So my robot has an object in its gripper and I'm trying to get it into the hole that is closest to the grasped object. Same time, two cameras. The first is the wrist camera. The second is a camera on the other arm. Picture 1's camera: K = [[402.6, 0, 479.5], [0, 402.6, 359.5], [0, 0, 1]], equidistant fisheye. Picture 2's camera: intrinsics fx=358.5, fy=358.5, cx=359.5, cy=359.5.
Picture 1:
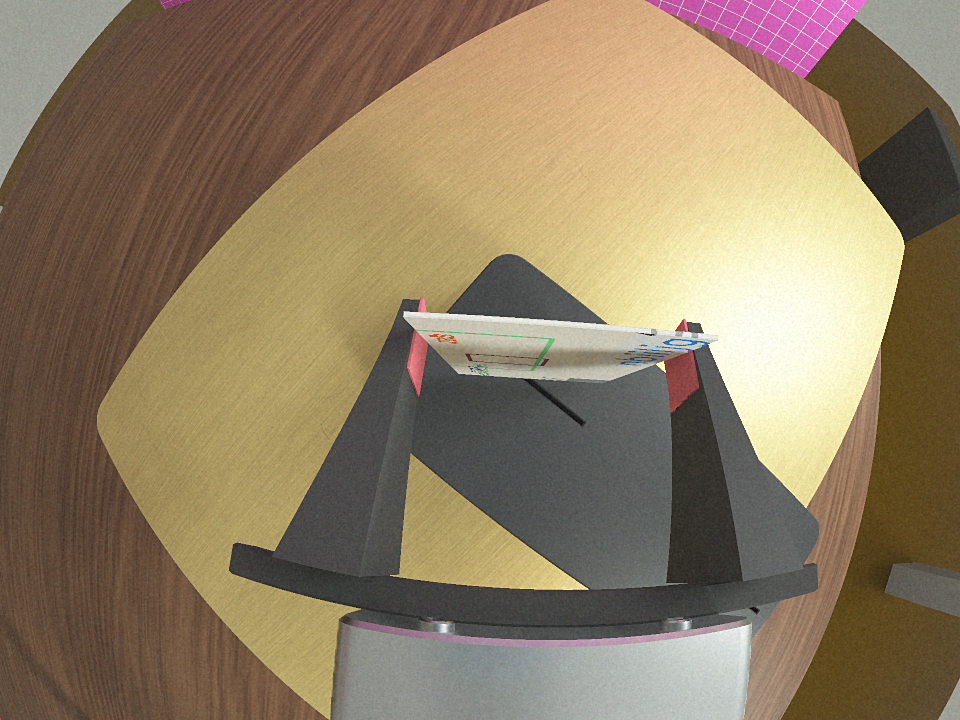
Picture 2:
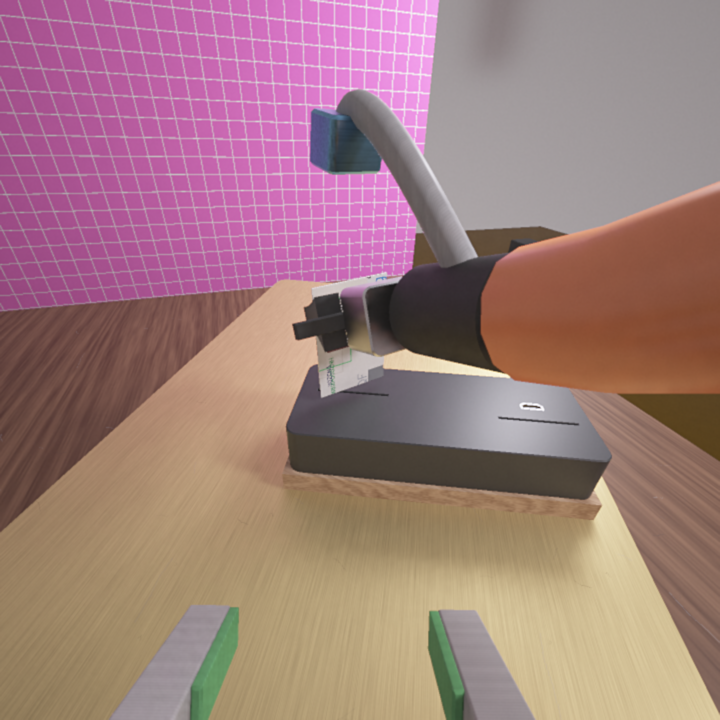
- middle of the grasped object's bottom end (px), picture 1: (531, 377)
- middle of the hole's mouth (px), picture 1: (528, 379)
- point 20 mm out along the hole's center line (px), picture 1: (534, 373)
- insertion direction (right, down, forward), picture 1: [0.01, 0.16, 0.99]
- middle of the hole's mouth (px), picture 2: (352, 392)
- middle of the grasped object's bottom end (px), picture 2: (353, 386)
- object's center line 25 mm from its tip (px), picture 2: (352, 359)
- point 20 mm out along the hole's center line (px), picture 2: (353, 371)
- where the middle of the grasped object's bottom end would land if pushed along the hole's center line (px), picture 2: (353, 392)
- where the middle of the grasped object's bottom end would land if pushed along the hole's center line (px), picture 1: (529, 379)

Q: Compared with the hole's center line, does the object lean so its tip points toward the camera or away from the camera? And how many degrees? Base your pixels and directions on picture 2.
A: 2.2 degrees away

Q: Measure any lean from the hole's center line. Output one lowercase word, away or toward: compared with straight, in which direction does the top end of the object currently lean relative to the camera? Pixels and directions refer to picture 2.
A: toward

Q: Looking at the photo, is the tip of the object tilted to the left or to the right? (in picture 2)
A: To the right.

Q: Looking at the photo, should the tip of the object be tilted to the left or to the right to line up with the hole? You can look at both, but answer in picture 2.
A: To the left.

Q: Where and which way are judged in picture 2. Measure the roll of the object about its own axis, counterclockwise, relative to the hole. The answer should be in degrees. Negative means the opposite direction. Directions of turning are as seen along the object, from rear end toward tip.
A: 34.9

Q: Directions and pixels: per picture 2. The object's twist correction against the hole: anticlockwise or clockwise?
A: The twist correction is clockwise.
